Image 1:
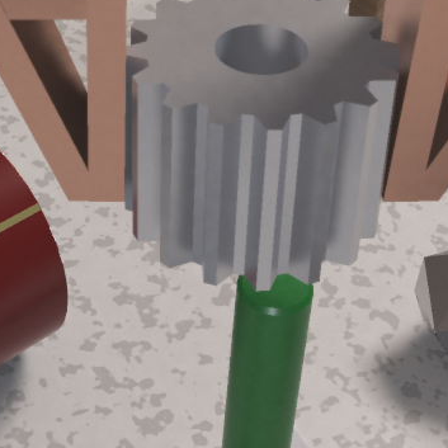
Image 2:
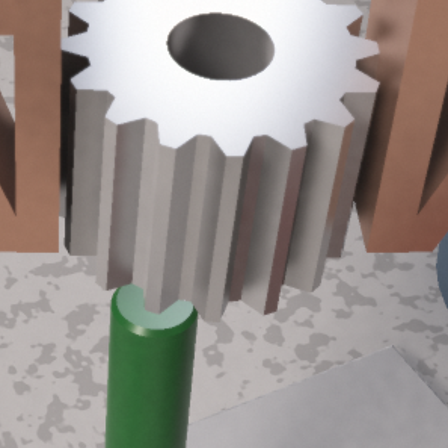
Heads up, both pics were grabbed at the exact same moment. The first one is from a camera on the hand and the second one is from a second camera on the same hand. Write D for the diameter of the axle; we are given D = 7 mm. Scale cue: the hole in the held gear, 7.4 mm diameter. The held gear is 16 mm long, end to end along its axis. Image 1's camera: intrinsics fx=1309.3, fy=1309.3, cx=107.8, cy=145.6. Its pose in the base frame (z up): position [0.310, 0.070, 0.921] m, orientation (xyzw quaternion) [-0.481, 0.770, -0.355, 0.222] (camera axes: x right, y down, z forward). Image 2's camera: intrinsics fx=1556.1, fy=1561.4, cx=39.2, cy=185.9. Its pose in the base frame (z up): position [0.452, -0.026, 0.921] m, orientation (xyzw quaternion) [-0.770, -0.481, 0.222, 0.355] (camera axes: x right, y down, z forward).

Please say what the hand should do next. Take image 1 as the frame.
Tilt the held gear's rear end 3.5° toward the camera, pivoting on its bottom. Move the held gear 2.9 mm right. Then guide it straight on.
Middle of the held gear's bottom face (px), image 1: [250, 204]
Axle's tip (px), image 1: [275, 283]
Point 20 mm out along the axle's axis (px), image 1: [296, 112]
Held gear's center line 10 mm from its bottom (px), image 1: [256, 109]
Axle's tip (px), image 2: [155, 301]
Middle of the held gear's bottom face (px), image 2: [200, 211]
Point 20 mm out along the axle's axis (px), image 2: [168, 99]
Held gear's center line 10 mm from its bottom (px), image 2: [212, 110]
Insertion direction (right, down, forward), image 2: [0.00, 0.76, 0.65]
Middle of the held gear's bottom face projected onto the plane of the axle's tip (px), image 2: [192, 303]
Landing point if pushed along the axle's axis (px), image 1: [243, 281]
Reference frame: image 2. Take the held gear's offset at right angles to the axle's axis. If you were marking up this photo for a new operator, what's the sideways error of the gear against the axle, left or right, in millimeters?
Right, 2.9 mm
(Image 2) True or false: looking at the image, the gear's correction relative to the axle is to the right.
False
